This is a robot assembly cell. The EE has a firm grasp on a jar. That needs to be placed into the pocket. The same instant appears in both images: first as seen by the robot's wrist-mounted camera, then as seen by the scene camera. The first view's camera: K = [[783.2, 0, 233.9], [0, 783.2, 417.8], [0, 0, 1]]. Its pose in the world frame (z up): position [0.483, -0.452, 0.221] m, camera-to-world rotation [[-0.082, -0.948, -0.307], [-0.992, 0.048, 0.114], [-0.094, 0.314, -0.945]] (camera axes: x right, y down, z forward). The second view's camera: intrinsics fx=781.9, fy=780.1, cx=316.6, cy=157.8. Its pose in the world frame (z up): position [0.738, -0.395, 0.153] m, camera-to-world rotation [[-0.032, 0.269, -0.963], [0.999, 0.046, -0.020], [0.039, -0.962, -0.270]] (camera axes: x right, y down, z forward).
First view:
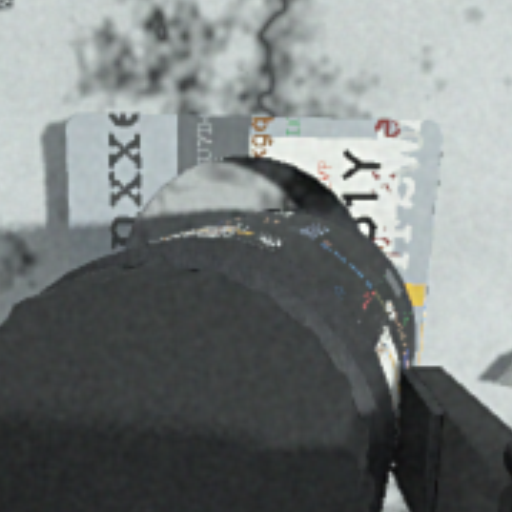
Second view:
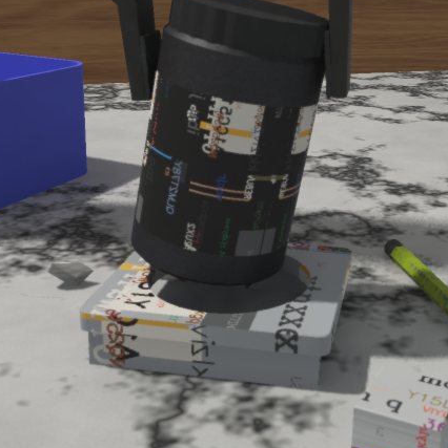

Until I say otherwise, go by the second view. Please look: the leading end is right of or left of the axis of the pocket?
left
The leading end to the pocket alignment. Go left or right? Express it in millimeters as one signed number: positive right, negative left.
8.9
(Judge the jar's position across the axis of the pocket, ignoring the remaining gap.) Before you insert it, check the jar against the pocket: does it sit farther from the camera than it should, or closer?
Farther
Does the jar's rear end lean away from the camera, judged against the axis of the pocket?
no
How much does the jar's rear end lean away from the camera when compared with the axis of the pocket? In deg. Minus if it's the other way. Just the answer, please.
-2.0
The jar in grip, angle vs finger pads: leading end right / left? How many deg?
14.0 deg left
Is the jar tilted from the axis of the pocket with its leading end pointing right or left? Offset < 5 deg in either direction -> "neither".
left
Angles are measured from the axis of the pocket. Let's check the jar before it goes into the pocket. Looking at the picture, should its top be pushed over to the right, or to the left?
Left
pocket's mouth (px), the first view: (244, 288)
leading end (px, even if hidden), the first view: (288, 336)
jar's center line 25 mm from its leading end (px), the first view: (266, 360)
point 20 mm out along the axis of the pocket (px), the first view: (237, 302)
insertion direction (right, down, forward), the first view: [0.09, -0.31, 0.94]
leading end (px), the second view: (208, 251)
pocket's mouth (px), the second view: (229, 276)
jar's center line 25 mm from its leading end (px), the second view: (218, 195)
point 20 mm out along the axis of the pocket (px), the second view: (230, 229)
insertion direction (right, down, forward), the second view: [-0.04, 0.96, 0.27]
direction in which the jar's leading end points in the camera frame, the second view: [-0.21, 0.94, 0.28]
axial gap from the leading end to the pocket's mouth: 5.1 mm
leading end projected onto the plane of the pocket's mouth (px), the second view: (207, 263)
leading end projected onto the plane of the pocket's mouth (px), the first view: (289, 332)
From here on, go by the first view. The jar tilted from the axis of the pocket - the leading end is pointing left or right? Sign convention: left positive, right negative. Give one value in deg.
-9.7
